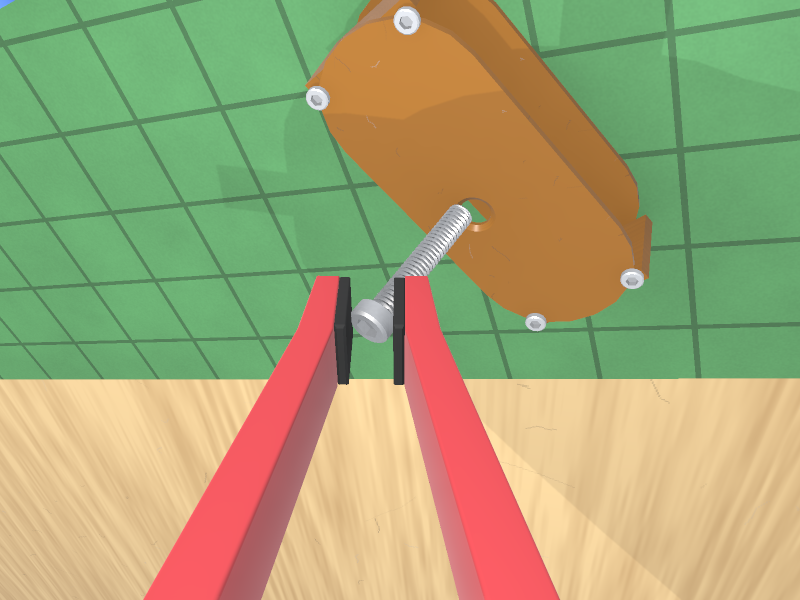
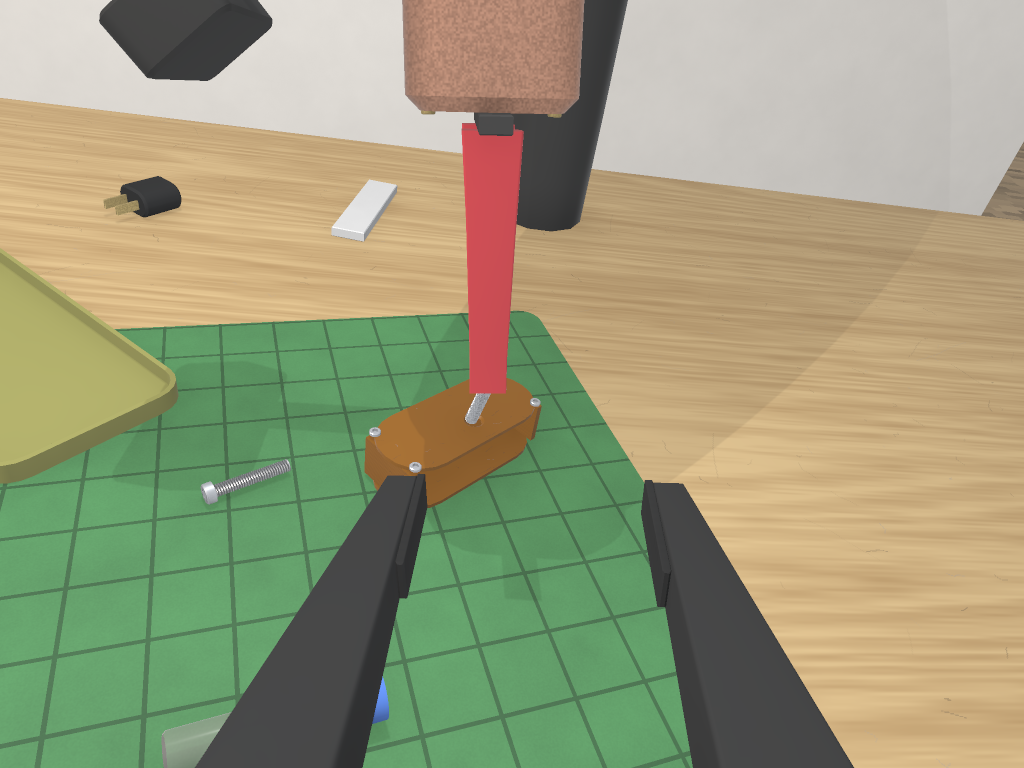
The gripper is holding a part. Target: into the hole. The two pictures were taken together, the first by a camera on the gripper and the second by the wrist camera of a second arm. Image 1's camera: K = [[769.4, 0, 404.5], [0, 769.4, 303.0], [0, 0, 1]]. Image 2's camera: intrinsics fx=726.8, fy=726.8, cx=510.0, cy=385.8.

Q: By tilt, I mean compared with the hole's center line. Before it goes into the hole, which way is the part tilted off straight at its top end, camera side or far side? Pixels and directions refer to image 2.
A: Camera side
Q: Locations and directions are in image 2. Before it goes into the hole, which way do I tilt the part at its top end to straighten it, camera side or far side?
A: Far side
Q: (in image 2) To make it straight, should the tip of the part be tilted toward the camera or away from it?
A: The tip should be tilted 18° toward the camera.
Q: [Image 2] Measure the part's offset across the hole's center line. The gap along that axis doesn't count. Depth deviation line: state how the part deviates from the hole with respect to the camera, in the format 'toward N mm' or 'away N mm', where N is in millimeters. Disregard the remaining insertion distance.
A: toward 2.8 mm
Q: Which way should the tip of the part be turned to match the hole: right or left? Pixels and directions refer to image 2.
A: Right
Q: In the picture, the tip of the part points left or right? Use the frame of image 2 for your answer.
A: left
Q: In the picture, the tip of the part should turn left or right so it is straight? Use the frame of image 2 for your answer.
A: right
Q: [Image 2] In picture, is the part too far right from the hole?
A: No
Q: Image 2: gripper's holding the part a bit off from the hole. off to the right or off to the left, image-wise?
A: to the left
